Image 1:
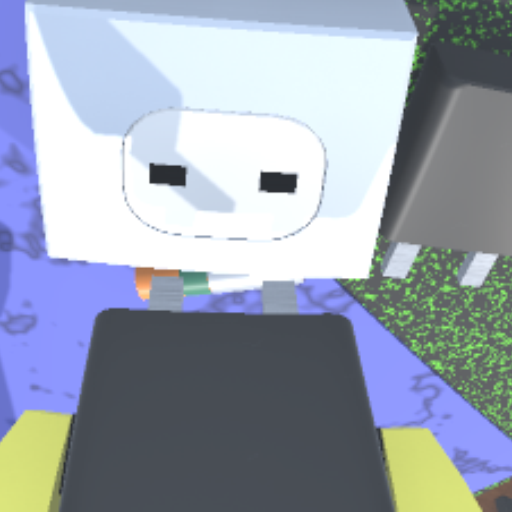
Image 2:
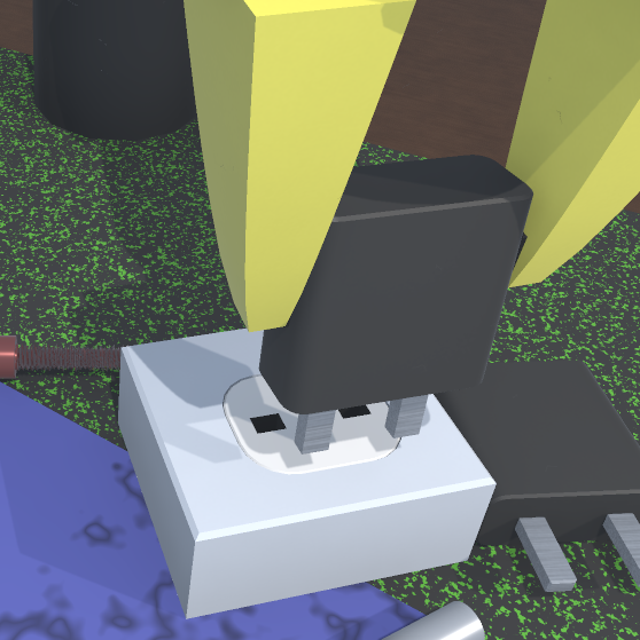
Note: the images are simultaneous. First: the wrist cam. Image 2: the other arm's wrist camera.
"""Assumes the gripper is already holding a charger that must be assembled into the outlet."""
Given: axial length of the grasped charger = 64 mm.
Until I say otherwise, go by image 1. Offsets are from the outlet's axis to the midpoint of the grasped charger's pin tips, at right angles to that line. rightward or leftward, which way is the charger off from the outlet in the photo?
rightward

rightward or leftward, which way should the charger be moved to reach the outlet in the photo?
leftward

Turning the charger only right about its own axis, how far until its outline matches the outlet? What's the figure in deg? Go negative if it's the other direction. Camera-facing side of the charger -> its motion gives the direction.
1

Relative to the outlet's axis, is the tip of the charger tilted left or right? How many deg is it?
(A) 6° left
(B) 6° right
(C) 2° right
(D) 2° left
D

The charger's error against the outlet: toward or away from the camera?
Away

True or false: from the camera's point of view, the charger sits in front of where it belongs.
False

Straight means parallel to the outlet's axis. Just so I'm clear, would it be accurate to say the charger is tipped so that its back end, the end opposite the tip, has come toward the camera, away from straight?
Yes
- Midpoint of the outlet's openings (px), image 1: [222, 179]
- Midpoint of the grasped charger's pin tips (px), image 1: [222, 284]
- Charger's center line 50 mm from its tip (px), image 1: [225, 488]
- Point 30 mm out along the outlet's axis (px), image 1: [216, 287]
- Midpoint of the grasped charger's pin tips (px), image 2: [356, 439]
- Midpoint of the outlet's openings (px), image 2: [310, 416]
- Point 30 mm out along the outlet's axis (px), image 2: [329, 322]
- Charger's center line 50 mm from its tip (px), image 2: [395, 246]
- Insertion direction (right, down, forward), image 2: [-0.01, 0.81, 0.59]
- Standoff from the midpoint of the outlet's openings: 11.3 mm
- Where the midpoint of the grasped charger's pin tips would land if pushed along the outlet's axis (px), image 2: [348, 473]
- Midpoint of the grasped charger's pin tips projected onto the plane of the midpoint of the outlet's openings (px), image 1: [224, 247]
